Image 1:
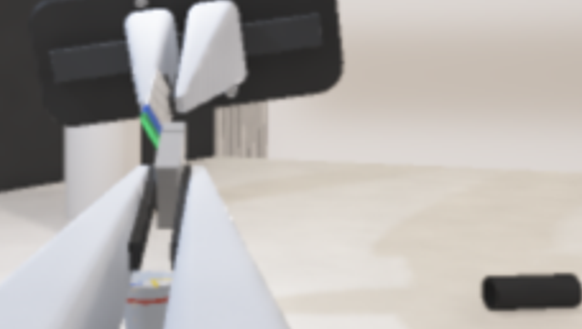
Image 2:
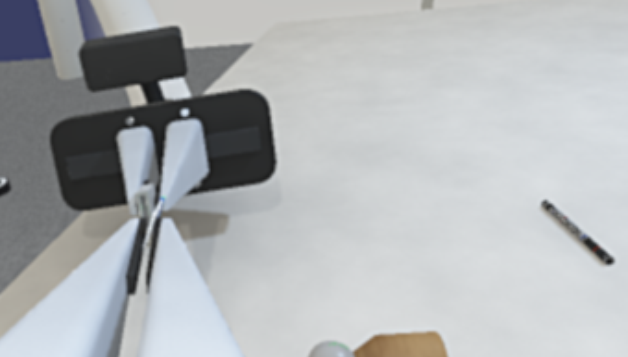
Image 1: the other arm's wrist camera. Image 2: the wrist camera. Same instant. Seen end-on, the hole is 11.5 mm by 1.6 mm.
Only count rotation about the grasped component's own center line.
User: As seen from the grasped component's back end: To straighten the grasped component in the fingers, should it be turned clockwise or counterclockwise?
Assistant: counterclockwise

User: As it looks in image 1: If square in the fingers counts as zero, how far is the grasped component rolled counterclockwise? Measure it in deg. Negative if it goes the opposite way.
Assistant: 19

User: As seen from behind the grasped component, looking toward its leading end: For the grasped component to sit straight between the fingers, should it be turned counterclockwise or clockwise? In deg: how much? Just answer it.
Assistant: counterclockwise, 19°

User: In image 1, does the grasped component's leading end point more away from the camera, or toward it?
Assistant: toward
